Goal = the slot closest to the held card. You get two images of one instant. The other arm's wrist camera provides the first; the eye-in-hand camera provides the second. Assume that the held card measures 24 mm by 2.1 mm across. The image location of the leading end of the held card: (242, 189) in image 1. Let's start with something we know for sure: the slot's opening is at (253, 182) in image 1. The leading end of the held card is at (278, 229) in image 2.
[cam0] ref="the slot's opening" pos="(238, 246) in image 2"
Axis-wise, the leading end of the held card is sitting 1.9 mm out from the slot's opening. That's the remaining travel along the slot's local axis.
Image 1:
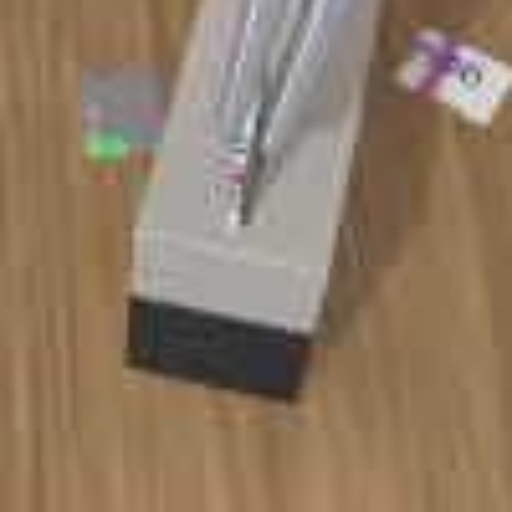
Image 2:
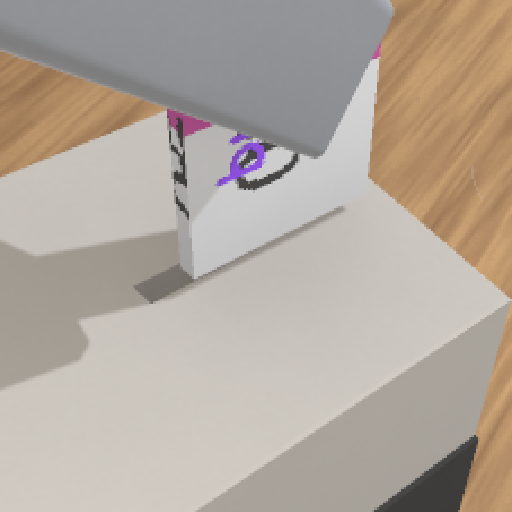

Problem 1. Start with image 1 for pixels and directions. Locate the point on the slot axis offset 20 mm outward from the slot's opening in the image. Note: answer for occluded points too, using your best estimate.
(261, 131)

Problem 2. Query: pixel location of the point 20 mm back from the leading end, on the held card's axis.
(250, 138)

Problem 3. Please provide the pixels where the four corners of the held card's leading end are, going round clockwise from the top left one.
(249, 147), (257, 149), (235, 233), (226, 231)

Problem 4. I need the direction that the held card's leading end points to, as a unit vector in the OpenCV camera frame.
[0.05, 0.61, 0.79]

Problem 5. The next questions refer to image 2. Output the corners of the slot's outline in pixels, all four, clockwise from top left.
(132, 286), (314, 195), (331, 209), (151, 304)

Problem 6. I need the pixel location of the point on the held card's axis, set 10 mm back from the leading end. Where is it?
(279, 161)

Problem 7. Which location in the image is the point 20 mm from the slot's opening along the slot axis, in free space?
(233, 100)

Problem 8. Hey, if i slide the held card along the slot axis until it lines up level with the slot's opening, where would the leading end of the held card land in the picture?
(278, 241)

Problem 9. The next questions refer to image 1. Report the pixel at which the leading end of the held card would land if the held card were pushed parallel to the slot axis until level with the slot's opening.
(242, 194)

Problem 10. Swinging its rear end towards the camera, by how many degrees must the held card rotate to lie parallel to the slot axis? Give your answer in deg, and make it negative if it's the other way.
0

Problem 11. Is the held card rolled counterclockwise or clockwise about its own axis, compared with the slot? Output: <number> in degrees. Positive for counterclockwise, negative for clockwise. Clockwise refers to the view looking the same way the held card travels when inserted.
-1

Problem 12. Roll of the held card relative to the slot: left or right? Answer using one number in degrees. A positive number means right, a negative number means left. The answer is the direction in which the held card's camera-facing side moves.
-1

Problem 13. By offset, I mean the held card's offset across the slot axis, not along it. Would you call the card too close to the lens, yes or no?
Yes

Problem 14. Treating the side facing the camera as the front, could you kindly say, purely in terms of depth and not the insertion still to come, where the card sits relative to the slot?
In front of it
